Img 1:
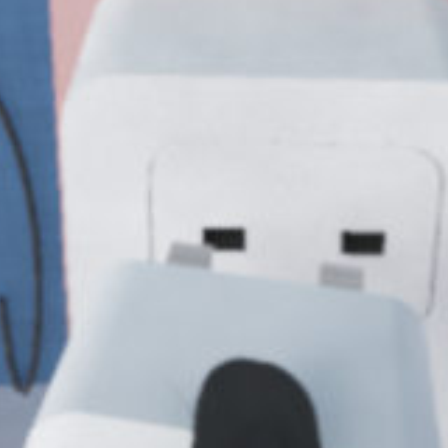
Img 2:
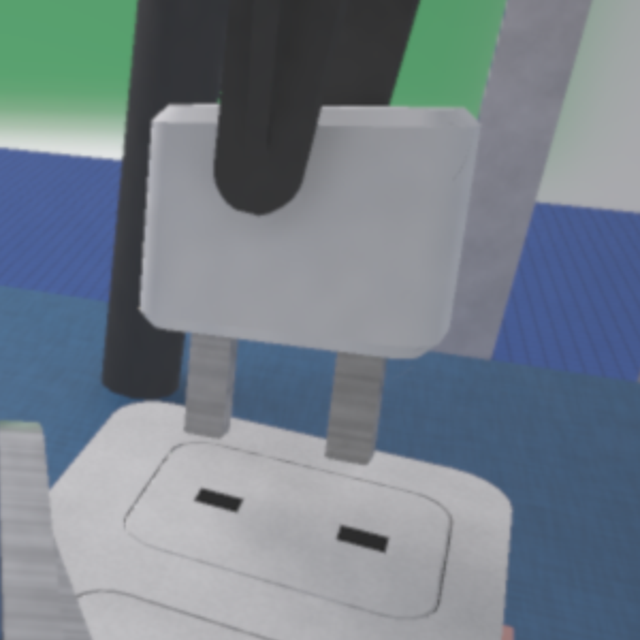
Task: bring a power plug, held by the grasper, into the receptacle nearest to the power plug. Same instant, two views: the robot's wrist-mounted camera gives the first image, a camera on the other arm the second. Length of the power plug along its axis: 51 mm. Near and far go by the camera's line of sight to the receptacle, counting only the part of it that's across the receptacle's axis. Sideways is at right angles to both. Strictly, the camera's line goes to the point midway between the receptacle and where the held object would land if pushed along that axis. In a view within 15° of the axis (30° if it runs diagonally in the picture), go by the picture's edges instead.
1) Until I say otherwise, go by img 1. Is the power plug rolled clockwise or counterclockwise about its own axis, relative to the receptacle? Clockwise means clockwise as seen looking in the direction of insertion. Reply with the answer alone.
clockwise
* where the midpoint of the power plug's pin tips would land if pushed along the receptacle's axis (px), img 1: (265, 220)
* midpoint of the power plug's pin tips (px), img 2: (275, 446)
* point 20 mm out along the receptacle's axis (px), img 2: (311, 405)
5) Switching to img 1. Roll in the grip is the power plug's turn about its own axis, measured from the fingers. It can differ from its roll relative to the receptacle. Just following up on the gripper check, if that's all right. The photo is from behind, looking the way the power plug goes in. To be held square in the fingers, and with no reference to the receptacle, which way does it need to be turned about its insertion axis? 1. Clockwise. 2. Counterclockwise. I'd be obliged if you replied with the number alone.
1
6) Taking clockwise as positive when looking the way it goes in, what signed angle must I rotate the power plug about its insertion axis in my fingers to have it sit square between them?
10°
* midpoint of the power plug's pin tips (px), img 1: (265, 264)
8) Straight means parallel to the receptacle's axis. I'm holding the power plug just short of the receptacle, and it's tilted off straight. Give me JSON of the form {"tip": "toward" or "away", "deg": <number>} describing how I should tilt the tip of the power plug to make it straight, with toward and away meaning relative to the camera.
{"tip": "toward", "deg": 9}
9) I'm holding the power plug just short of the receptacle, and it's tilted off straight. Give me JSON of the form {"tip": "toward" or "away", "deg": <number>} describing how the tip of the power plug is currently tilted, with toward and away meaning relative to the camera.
{"tip": "away", "deg": 9}
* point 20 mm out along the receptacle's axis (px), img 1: (297, 336)
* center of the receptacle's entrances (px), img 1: (293, 241)
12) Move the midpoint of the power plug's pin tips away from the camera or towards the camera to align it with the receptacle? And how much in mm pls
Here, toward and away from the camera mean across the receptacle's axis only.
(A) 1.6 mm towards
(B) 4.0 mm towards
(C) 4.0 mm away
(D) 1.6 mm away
C
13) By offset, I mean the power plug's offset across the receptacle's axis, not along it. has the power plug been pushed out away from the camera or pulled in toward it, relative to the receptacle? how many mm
pulled in toward the camera, 4.0 mm
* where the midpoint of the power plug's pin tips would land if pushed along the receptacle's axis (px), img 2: (265, 499)
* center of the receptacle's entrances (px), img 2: (288, 518)
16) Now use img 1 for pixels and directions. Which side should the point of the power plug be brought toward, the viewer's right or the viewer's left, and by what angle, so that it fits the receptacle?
The viewer's left, 5°
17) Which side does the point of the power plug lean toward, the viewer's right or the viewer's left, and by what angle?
The viewer's right, 5°
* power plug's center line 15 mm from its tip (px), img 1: (257, 325)
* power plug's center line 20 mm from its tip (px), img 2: (288, 321)
